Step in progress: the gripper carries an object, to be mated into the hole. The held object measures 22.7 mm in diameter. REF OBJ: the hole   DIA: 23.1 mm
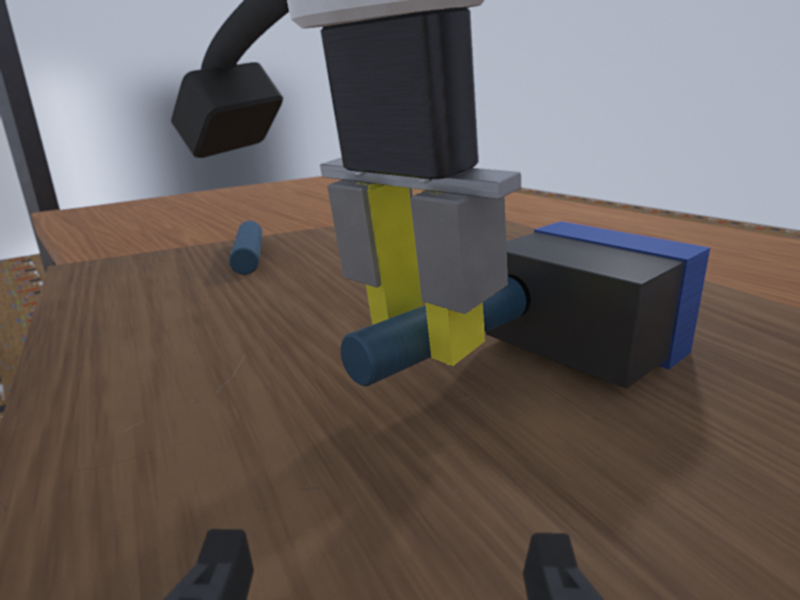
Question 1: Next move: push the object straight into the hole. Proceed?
Yes. It's lined up and straight, so push it straight in.

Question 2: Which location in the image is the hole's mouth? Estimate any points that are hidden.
(512, 295)

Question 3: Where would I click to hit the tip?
(509, 297)

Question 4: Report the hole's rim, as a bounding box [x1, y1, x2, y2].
[494, 274, 530, 316]

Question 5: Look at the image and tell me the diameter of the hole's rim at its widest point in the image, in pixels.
44

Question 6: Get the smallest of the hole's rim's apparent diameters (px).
34

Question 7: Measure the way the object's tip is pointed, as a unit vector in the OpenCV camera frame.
[0.74, -0.26, 0.63]

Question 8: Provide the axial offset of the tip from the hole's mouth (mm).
2.8

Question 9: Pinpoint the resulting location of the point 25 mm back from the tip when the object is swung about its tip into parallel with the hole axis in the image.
(477, 310)

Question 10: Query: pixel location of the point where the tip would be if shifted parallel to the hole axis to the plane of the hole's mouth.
(512, 295)
